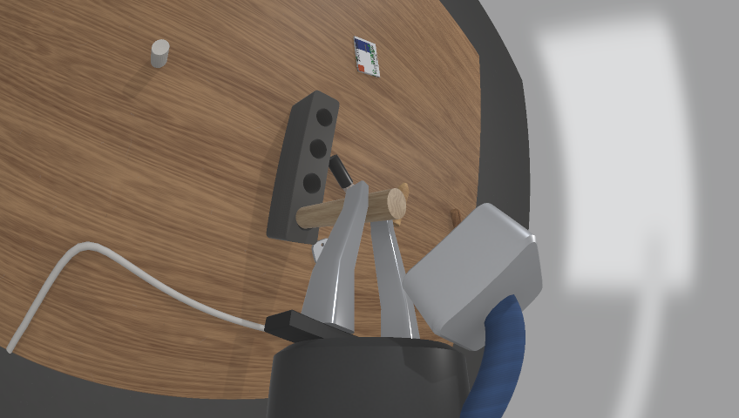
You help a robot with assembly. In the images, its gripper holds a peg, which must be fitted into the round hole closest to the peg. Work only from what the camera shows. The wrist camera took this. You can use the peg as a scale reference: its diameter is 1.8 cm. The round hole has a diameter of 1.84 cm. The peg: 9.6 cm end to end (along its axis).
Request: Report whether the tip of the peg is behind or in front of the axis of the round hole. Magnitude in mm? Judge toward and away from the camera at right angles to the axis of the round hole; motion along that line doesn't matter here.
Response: 3 mm in front
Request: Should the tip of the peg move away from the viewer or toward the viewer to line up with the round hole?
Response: Away
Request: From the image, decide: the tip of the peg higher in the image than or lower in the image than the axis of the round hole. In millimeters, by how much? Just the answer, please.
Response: 2 mm higher
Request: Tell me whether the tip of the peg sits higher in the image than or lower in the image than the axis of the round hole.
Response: Higher
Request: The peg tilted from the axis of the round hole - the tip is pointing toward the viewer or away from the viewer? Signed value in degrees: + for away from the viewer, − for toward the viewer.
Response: -2.6
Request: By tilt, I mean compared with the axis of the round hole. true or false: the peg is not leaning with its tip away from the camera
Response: true
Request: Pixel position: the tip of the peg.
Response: (304,217)
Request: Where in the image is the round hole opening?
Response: (306,220)
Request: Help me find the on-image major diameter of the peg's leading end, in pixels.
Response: 22
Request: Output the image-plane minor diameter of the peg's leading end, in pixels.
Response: 18
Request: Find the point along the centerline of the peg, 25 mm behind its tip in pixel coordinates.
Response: (322,214)
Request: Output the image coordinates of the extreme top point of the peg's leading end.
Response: (304,207)
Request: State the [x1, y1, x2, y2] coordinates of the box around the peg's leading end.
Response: [295, 207, 313, 228]
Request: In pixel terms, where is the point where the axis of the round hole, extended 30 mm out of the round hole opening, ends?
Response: (326,220)
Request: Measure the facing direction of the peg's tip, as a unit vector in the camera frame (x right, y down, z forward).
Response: [-0.73, 0.11, 0.68]
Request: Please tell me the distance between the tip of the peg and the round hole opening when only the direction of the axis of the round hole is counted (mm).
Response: 2
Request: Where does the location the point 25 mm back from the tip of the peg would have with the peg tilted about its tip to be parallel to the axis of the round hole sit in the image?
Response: (321,217)
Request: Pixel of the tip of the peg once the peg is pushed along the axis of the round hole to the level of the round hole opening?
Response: (303,217)
